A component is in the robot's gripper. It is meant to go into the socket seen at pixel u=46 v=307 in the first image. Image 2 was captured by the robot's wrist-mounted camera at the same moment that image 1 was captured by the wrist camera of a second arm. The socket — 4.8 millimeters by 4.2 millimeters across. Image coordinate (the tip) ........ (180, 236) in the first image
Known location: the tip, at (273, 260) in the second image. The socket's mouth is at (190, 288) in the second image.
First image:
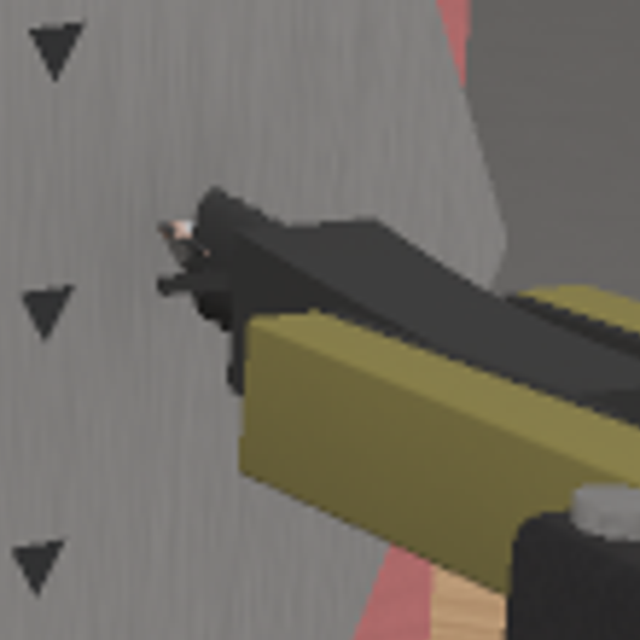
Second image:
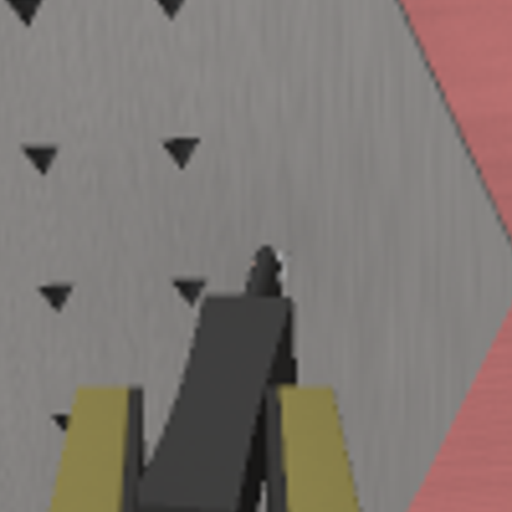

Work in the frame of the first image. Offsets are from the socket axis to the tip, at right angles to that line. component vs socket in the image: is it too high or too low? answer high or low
high

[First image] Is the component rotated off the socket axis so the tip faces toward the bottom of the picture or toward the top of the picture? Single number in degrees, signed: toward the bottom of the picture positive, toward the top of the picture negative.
-4.6

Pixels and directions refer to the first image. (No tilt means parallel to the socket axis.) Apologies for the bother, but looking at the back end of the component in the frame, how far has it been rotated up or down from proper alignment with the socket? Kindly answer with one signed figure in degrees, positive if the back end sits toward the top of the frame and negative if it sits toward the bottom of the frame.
-4.6°

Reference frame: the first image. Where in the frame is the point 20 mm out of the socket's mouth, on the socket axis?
(225, 386)

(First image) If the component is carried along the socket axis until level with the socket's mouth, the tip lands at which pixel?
(170, 232)

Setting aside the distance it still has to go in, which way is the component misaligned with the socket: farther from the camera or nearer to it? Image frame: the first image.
Farther

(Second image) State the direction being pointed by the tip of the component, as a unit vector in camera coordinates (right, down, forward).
[0.19, -0.41, 0.89]

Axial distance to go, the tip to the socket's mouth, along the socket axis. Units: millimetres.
1.3 mm

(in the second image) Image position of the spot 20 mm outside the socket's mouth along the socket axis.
(189, 380)

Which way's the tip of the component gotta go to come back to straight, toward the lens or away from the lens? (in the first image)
Toward

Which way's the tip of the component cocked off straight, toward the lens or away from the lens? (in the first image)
Away

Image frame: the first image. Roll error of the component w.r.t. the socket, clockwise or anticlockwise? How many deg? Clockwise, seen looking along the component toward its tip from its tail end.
Hard to tell from this view: somewhere between 13.0° clockwise and 17.0° anticlockwise. I'd look again from closer, or from another side.

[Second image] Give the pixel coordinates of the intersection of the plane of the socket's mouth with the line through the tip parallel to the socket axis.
(273, 255)

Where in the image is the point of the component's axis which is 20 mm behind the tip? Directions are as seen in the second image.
(247, 350)
